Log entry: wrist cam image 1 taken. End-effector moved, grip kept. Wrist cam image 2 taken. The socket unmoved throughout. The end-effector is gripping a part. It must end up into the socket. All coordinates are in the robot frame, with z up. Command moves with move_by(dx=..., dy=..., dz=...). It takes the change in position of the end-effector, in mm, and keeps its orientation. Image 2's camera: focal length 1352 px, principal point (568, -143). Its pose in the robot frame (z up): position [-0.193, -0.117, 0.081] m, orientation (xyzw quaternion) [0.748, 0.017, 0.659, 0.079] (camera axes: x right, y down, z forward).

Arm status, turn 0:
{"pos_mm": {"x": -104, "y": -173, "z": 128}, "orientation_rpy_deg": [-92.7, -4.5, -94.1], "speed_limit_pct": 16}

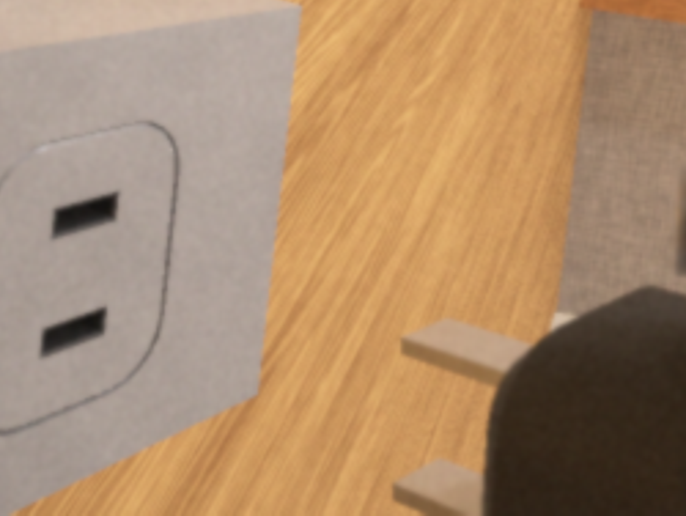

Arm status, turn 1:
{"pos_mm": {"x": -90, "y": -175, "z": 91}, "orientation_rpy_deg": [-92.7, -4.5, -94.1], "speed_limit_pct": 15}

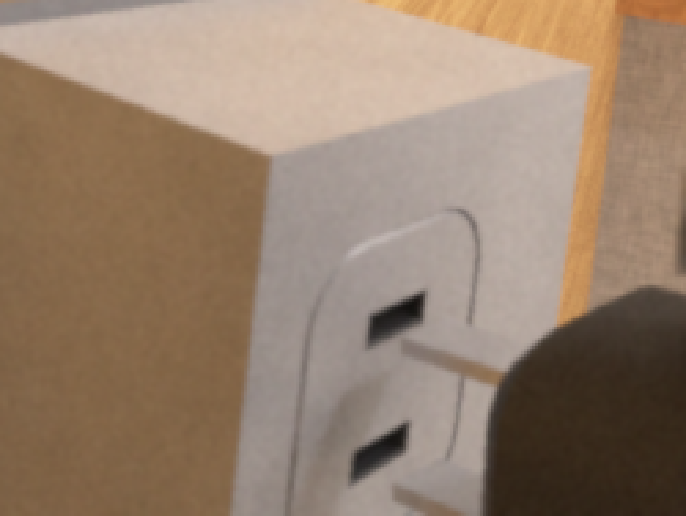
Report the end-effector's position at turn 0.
{"x": -104, "y": -173, "z": 128}
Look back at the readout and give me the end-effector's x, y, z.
{"x": -90, "y": -175, "z": 91}
